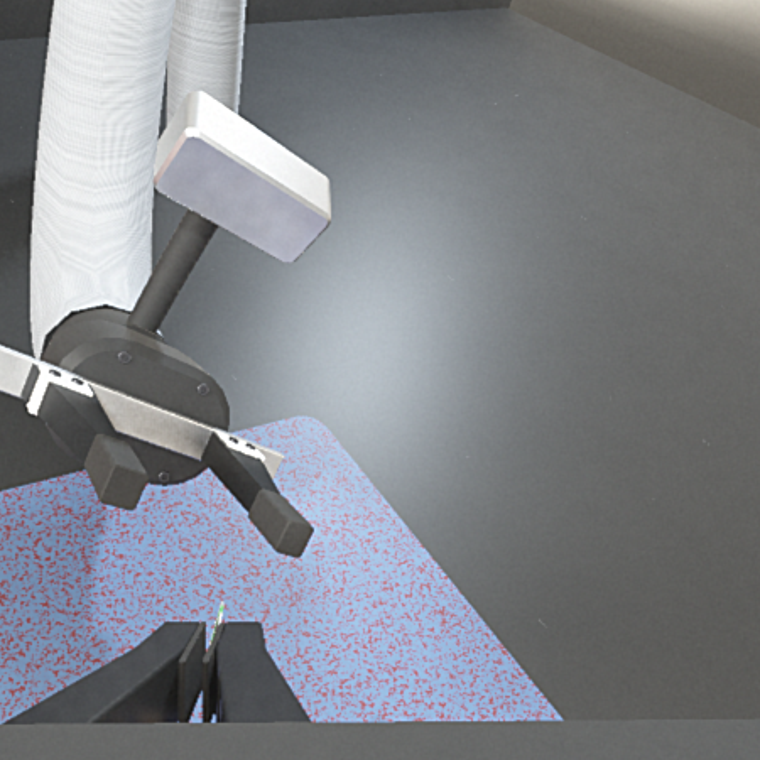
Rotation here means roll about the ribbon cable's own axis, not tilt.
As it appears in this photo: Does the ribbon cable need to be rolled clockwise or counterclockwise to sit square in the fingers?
Counterclockwise

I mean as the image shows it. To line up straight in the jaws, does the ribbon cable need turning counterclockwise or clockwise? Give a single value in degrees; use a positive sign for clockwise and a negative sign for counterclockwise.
-15

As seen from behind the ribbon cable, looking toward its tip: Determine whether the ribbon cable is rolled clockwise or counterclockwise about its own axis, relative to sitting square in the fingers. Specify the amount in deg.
15° clockwise

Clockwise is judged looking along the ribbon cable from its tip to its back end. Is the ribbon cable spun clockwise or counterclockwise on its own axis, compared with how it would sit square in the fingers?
Counterclockwise
